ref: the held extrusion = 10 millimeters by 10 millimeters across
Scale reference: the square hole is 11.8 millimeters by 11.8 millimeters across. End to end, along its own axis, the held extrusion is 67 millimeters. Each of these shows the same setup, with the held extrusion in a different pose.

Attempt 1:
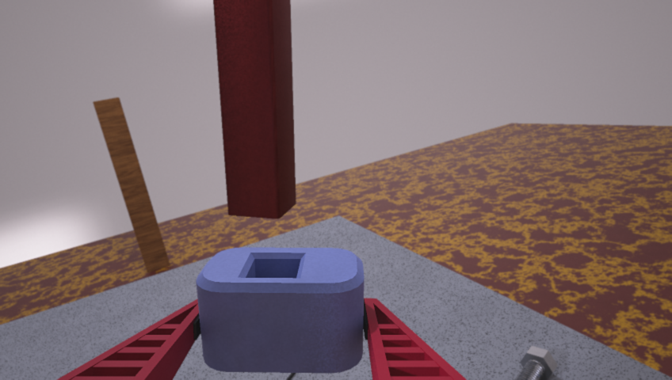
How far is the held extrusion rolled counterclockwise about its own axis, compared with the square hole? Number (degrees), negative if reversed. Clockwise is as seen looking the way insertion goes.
-12

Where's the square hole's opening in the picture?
[273, 264]

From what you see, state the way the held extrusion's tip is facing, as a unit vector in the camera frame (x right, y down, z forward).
[0.00, 0.96, 0.26]

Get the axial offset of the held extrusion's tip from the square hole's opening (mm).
19.9

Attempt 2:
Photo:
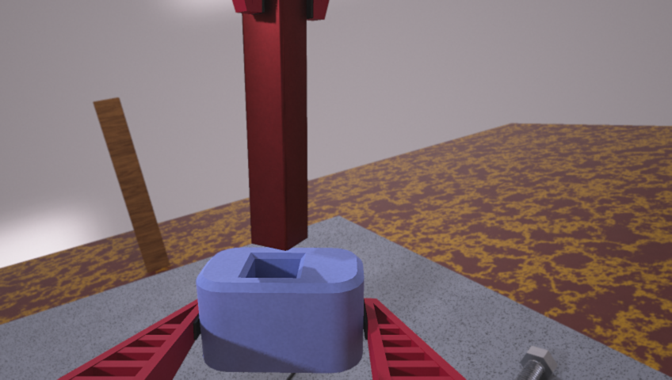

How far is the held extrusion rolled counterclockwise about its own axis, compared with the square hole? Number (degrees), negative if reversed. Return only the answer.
-25

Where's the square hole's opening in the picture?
[273, 264]

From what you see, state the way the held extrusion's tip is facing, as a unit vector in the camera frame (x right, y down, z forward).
[-0.01, 0.97, 0.26]

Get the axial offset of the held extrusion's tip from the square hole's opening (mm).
6.2

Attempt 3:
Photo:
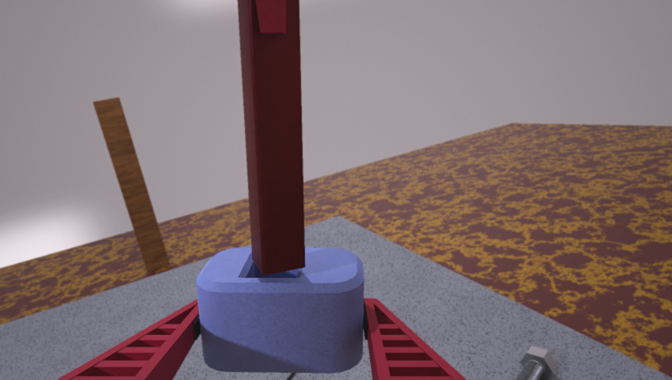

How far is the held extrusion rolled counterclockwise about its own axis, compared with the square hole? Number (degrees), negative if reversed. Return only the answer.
26

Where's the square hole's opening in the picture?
[273, 264]

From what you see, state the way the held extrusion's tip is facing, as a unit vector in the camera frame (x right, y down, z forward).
[0.00, 0.96, 0.26]

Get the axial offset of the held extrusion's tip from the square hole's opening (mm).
2.2

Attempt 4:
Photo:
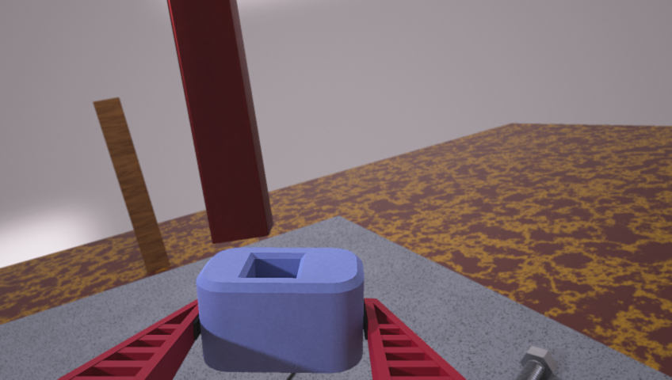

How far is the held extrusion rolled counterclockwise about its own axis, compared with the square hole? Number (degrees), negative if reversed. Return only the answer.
4

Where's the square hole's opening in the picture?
[273, 264]

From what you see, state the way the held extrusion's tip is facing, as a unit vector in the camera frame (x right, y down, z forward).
[0.14, 0.98, 0.15]

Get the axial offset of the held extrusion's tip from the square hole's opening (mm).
15.9

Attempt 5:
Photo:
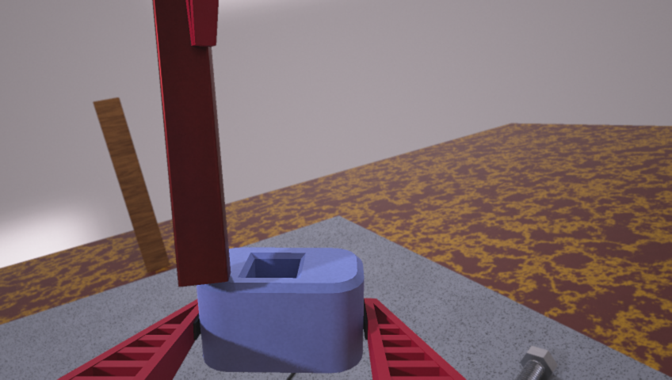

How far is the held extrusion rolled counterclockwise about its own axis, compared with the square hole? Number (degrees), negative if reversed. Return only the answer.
12

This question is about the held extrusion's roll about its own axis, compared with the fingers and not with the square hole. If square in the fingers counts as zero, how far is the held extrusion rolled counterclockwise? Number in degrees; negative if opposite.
-18

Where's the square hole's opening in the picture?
[273, 264]

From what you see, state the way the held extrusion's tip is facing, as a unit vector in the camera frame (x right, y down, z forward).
[0.08, 1.00, 0.04]

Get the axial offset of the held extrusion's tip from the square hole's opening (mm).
1.6

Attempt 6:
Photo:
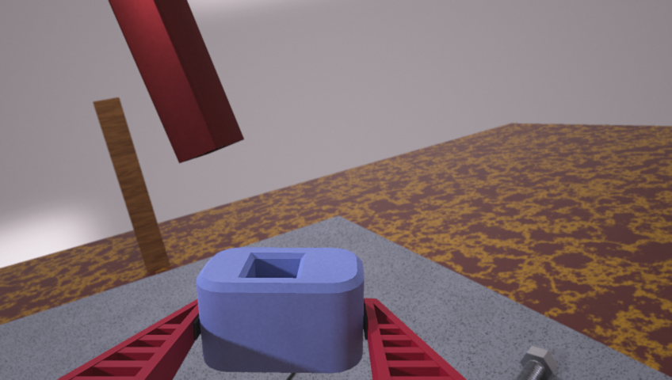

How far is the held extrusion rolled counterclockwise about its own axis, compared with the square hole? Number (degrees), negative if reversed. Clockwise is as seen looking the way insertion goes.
-17

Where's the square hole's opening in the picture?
[273, 264]

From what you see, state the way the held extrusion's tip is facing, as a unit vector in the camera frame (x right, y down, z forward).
[0.36, 0.92, 0.14]

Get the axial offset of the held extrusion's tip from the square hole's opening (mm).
29.7

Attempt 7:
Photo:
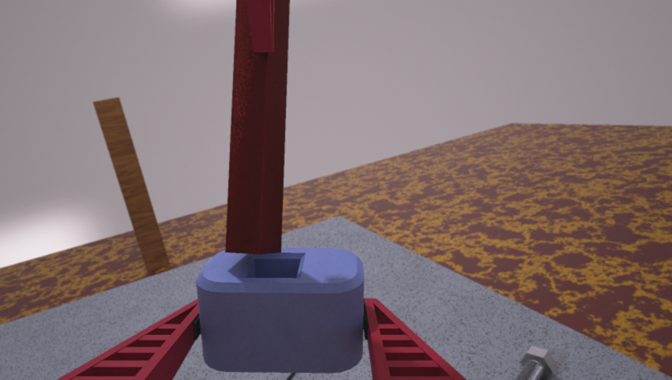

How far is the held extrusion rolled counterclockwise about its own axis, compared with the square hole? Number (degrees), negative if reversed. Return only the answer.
-23

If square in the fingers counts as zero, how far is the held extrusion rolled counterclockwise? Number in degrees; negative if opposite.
-23

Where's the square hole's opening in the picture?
[273, 264]

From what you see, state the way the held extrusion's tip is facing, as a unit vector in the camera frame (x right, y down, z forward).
[-0.02, 1.00, -0.08]

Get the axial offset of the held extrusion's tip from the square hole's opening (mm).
2.5

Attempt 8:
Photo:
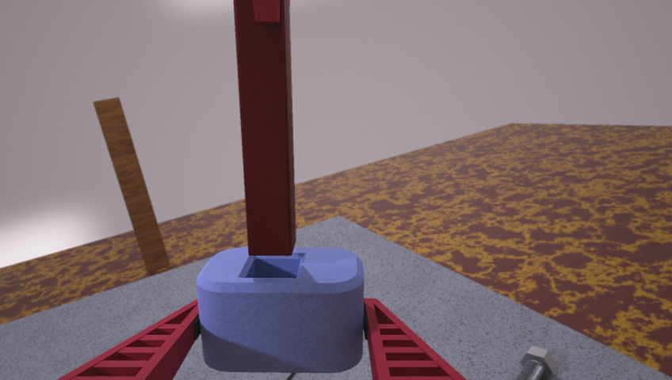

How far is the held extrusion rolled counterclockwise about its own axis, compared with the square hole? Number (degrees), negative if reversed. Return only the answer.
0

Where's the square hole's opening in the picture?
[273, 264]

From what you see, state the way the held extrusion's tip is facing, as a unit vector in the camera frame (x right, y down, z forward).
[0.00, 0.96, 0.26]

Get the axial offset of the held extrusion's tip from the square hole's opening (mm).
4.4
